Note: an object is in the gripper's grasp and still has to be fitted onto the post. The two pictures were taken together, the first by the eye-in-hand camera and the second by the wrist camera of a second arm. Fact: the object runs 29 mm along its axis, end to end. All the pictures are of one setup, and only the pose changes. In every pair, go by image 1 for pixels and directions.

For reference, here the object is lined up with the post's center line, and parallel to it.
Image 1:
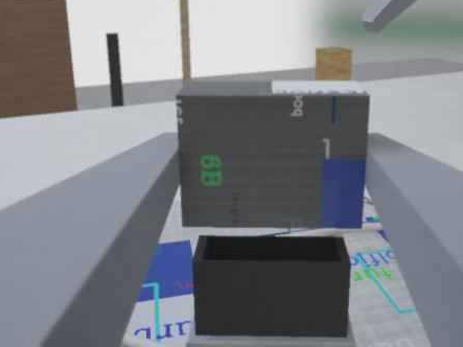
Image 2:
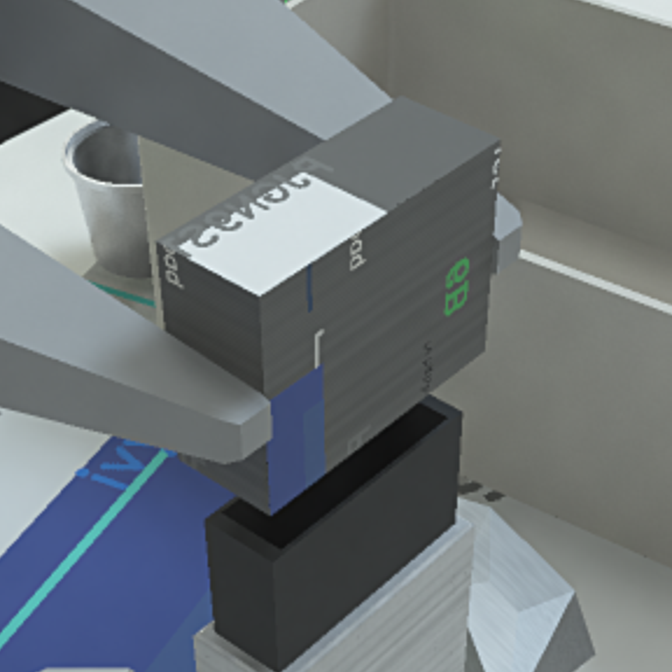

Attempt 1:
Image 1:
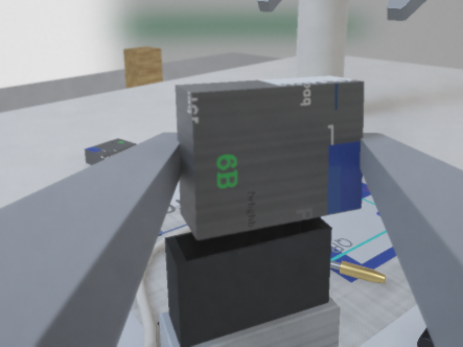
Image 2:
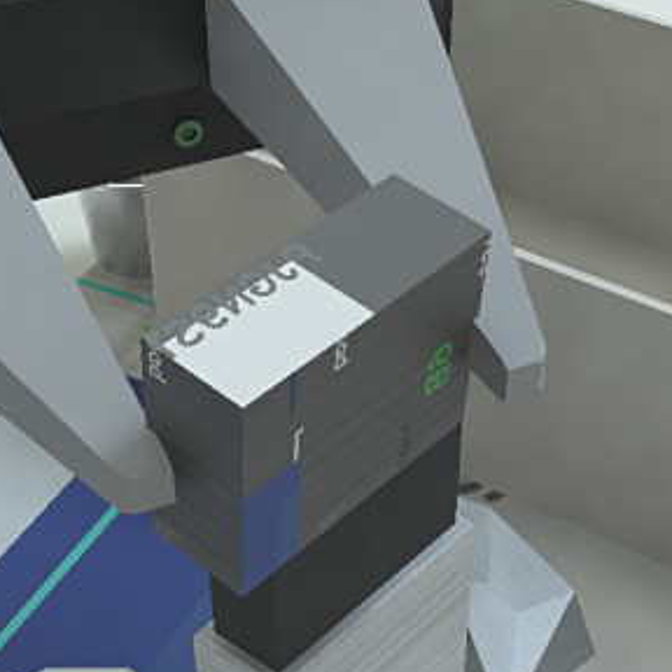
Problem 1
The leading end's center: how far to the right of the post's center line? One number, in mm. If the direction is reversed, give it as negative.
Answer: 4.8
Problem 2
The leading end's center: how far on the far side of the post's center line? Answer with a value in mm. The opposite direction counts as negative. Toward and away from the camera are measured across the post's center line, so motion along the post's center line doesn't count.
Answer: 3.5
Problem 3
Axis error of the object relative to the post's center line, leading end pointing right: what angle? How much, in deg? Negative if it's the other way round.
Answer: 1
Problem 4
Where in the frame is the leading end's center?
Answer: (271, 212)
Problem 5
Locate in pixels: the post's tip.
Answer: (250, 232)
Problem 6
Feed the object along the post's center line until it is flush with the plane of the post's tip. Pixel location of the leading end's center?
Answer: (271, 224)

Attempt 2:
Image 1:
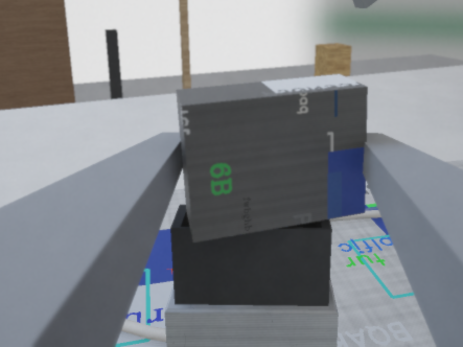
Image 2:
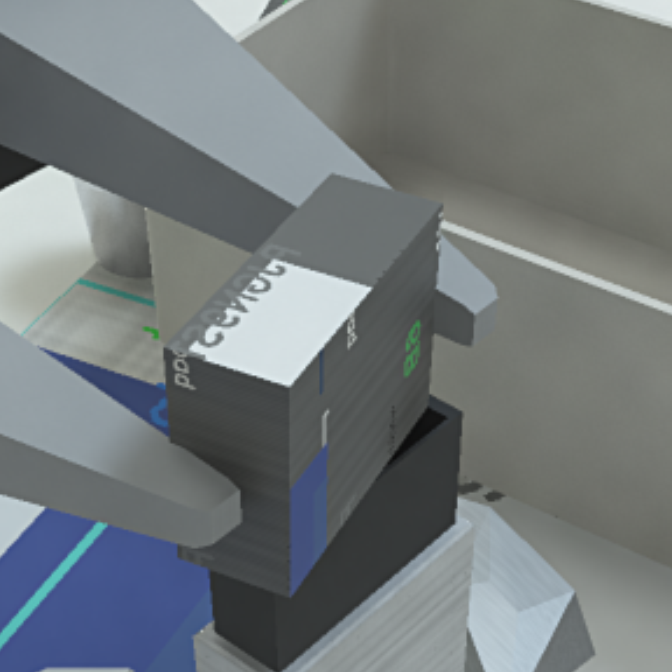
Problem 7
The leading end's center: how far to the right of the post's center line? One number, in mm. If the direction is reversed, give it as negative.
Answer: 5.0
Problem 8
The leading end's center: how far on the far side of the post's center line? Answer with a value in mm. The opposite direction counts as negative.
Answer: 0.0
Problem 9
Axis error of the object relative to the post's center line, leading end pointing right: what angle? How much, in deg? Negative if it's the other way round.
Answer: 2
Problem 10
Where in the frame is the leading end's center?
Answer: (273, 212)
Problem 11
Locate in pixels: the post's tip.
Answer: (251, 216)
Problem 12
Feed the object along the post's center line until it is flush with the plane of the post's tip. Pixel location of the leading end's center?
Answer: (273, 216)
